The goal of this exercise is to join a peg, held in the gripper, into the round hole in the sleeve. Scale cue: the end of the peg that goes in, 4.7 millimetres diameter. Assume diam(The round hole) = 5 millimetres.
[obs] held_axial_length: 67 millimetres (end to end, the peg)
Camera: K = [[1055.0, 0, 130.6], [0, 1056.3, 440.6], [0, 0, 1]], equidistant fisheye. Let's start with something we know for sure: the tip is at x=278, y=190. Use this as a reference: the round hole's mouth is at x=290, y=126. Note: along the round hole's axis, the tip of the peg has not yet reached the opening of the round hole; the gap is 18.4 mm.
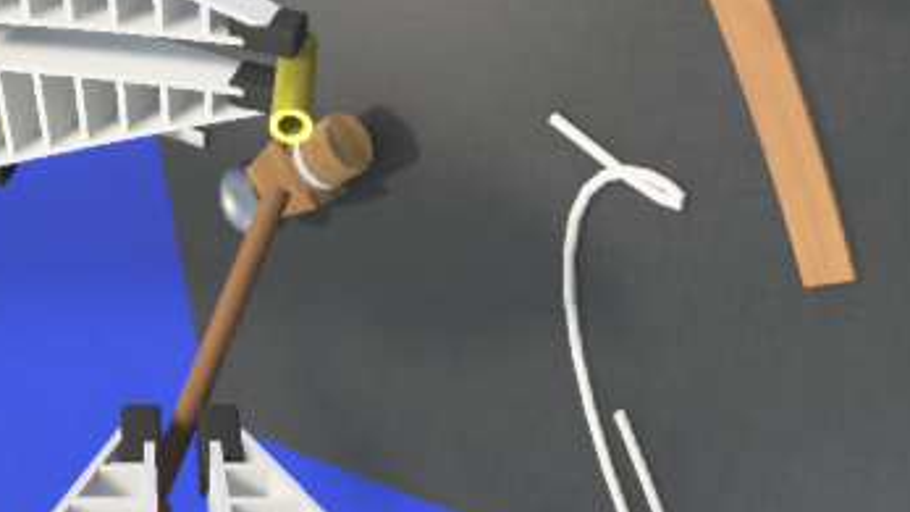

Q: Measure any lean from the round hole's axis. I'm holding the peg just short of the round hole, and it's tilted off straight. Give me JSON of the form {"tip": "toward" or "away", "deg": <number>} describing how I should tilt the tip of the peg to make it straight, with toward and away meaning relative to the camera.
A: {"tip": "away", "deg": 28}
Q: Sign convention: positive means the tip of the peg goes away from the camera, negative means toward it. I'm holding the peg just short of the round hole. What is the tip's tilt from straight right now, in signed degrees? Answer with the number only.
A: -28
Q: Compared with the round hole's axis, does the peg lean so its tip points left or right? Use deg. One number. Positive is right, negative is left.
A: 14
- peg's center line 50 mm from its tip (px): x=171, y=452
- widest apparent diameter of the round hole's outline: 26 px
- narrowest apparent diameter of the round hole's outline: 20 px
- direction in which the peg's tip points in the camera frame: [0.38, -0.92, 0.08]
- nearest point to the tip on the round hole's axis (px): x=284, y=189
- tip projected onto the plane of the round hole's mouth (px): x=285, y=127
